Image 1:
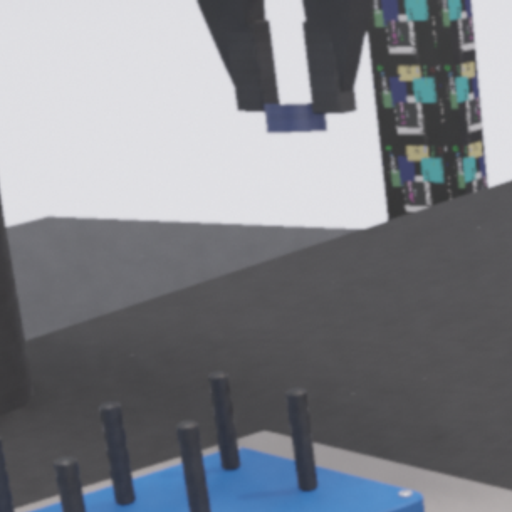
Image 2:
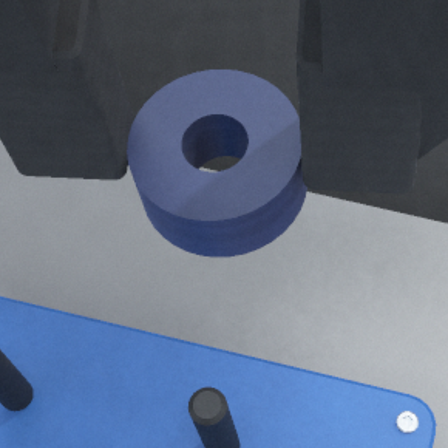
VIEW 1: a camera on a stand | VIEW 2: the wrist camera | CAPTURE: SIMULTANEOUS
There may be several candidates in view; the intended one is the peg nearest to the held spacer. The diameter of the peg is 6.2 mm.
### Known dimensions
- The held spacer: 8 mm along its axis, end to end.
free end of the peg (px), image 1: [295, 390]
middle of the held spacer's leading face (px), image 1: [297, 132]
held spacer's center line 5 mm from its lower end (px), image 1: [295, 115]
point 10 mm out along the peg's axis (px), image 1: [291, 358]
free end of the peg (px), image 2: [207, 404]
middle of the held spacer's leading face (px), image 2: [224, 183]
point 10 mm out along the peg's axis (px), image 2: [201, 389]
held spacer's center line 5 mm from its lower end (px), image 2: [218, 159]
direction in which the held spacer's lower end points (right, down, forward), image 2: [0.04, 0.46, 0.89]
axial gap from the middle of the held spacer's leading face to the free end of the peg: 77 mm
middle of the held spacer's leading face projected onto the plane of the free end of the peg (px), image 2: [262, 373]
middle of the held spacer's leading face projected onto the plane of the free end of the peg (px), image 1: [328, 387]

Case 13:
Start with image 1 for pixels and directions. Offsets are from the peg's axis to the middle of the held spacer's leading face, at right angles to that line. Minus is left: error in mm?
10 mm

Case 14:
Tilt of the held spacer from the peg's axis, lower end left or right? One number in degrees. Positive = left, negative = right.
1.9

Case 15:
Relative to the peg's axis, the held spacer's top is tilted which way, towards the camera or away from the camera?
away

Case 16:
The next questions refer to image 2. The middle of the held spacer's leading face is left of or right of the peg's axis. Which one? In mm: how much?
right, 9 mm
